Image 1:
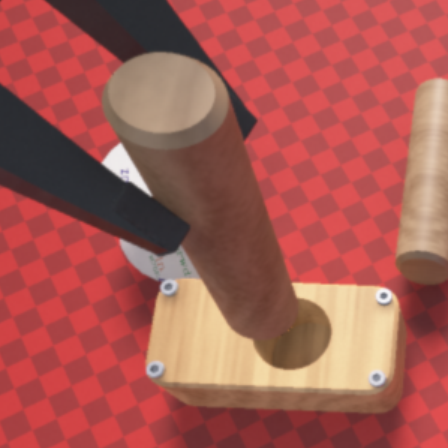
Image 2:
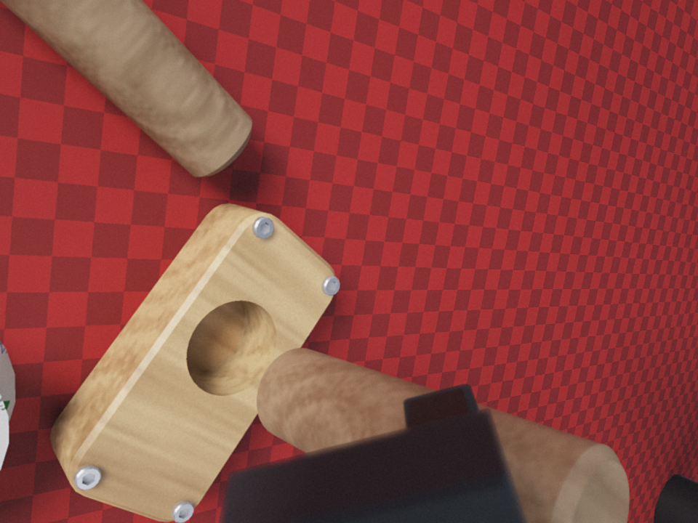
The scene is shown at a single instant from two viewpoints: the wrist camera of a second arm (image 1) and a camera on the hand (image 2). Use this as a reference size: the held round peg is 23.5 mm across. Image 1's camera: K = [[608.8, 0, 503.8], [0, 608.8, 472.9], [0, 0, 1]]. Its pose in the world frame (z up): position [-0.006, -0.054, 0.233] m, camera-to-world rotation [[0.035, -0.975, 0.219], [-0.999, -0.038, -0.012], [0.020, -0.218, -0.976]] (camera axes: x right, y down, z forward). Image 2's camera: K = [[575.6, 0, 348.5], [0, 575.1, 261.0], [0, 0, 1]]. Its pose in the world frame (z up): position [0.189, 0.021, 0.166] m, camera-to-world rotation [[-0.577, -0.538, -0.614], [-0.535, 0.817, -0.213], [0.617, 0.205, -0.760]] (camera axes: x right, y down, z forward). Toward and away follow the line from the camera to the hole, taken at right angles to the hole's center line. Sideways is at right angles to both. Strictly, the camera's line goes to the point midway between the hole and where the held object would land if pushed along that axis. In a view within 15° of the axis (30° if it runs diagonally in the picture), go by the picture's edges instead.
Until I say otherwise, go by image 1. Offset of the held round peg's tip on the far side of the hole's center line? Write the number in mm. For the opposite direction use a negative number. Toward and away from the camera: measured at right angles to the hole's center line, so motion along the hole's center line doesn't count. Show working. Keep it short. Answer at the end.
Image 1: tip at (262, 310), hole at (292, 333)
Image 2: tip at (291, 390), hole at (233, 348)
Let g be the gap along the axis, d the offset away from image 1's camera, and s the offset to the right in image 1
s ≈ -3.5 mm
In image 1 it looks 10.8 mm out along the axis: 0.51 g + 0.86 d + 0.01 s = 10.8
In image 2 it looks 18.6 mm out along the axis: 0.56 g - 0.62 d - 0.54 s = 18.6
Solving: g = 26.4 mm, d = -3.1 mm
Final answer: -3.1
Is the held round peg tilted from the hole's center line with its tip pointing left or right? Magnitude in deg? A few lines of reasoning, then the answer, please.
Tip at (262, 310)
50 mm back along its center line: (214, 206)
If it were straight, that would be at (187, 212)
The difference has a component of 25.8 px right
At about 4.11 px/mm, that's 25.8 / 4.11 = 6.3 mm
Its back end leans asin(6.3 / 50) = 7° that way, so its tip points left
Final answer: Left, 7°
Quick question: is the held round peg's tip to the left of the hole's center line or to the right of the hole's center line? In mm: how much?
Left, 3.5 mm
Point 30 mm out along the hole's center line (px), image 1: (262, 292)
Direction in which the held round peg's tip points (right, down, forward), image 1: [-0.14, 0.26, 0.95]
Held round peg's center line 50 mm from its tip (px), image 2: (436, 453)
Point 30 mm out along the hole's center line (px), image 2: (289, 386)
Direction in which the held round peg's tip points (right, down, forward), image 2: [-0.65, -0.08, 0.76]
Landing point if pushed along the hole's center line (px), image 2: (243, 357)
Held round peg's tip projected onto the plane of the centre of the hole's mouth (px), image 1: (288, 344)
